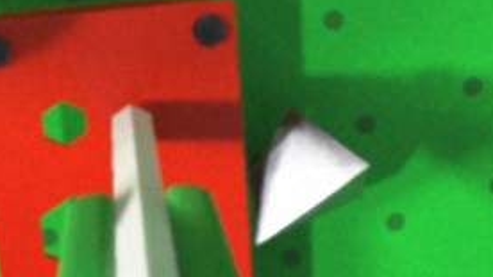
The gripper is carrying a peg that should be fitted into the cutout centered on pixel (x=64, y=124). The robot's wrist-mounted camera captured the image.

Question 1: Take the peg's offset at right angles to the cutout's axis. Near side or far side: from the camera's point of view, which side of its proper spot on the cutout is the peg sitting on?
Near side
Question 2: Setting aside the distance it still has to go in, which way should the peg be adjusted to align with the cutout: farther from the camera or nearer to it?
Farther
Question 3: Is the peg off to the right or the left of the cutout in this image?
The right
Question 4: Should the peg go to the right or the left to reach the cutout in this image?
The left
